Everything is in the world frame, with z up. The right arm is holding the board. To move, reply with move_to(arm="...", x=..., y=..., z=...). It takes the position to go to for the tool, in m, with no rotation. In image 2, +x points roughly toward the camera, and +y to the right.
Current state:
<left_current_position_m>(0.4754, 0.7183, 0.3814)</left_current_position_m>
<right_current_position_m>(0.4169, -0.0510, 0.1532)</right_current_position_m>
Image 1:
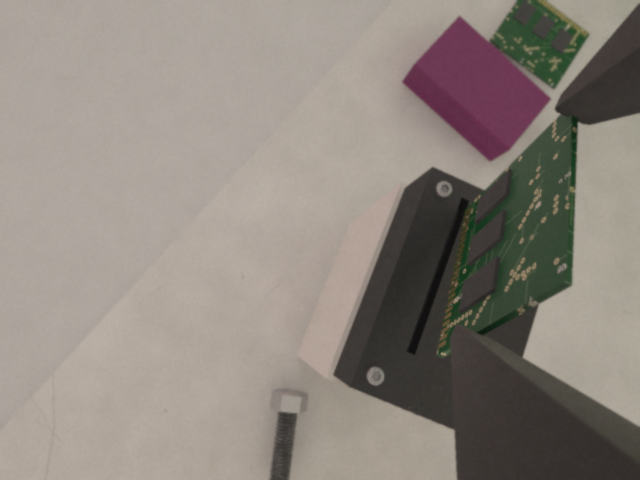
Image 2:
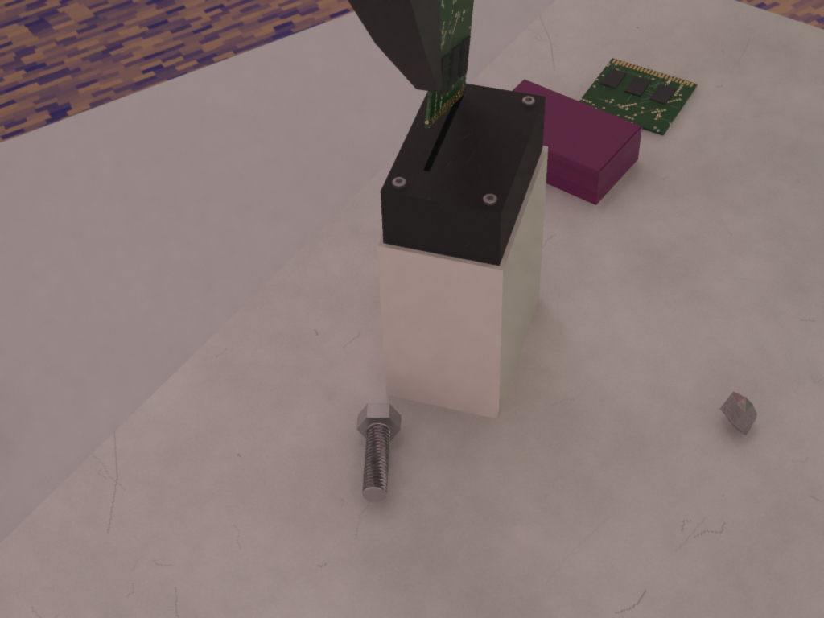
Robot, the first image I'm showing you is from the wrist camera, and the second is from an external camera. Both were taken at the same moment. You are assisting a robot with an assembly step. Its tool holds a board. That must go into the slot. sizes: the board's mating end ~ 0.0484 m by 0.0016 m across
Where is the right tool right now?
(0.4169, -0.0510, 0.1532)
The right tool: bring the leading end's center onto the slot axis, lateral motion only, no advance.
move_to(arm="right", x=0.4154, y=-0.0512, z=0.1532)
